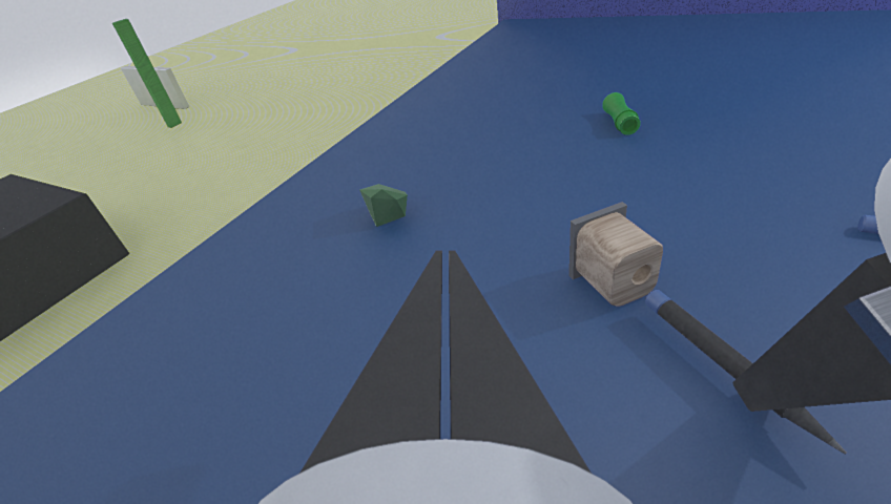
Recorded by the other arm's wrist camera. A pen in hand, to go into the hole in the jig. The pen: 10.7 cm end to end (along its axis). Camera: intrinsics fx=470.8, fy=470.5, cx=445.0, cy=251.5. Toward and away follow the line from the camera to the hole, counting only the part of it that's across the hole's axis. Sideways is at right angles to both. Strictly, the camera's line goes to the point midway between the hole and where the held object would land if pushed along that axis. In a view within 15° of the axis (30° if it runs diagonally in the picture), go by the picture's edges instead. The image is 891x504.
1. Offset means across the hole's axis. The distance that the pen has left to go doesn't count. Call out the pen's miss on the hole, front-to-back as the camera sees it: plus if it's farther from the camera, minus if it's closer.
+6 mm

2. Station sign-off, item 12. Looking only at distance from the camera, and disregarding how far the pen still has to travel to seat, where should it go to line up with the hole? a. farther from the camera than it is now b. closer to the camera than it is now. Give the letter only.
b

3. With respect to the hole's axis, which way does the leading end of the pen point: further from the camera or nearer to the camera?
nearer

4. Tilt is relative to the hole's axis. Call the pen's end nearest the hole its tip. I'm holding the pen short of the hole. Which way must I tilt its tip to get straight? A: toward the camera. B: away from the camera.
B

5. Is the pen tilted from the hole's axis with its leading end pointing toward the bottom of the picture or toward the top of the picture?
down

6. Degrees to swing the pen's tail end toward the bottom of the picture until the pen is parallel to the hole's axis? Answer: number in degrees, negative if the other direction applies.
2

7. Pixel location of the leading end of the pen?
(651, 296)

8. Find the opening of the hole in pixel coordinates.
(642, 274)

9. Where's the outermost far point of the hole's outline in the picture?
(647, 278)

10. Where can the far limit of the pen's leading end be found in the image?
(654, 299)

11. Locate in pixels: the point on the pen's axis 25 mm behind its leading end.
(686, 324)

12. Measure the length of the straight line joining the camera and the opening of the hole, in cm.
29.5 cm

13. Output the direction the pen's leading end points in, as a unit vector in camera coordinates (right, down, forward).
[-0.41, -0.53, 0.74]

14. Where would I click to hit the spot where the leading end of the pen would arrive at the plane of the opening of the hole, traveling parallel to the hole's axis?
(639, 286)
